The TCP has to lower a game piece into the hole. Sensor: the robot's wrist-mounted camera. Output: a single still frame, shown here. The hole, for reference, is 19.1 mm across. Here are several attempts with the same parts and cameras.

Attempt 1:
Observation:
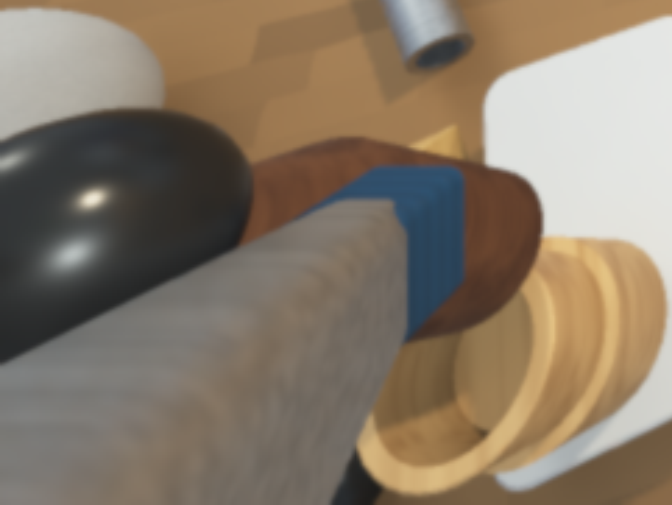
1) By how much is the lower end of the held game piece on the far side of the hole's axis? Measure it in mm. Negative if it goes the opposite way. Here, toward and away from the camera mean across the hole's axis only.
0

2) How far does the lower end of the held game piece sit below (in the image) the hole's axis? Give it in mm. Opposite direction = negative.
-13

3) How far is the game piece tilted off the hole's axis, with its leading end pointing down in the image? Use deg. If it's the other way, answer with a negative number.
0

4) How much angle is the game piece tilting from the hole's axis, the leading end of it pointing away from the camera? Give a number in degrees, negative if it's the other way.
1

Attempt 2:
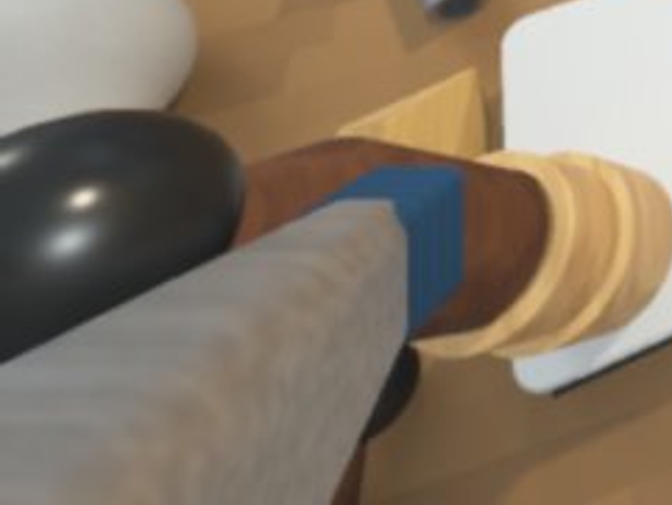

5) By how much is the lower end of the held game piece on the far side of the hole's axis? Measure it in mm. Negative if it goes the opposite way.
0

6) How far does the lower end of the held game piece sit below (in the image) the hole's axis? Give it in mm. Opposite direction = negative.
0

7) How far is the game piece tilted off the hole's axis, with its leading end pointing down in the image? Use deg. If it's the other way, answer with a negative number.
0

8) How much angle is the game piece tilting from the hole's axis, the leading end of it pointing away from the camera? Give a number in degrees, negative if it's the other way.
0

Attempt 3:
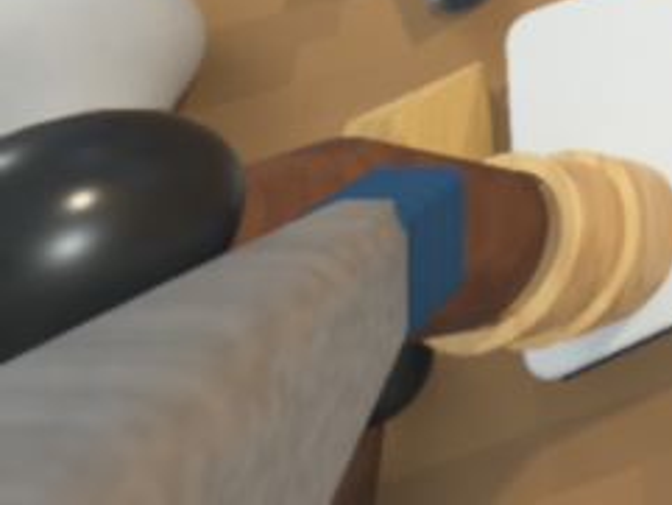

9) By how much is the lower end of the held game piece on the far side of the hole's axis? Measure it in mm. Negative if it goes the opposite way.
0

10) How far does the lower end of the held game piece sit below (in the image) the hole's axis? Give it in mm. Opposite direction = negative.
0

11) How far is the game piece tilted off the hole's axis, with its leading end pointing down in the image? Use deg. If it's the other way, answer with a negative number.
2

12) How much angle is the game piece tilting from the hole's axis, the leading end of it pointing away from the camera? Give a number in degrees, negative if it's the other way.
0

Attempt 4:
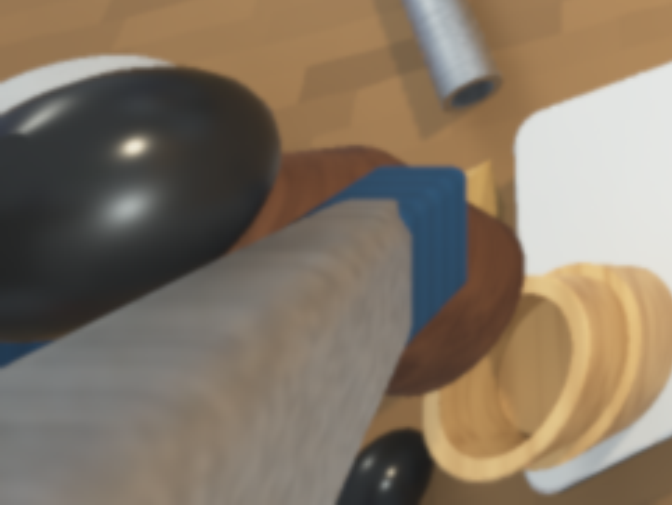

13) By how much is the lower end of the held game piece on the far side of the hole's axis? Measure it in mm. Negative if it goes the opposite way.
-2

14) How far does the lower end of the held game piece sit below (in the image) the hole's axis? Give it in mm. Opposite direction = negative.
-9

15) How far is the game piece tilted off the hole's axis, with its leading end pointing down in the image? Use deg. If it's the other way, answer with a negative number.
8

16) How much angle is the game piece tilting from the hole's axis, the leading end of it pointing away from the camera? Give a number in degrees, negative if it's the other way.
4
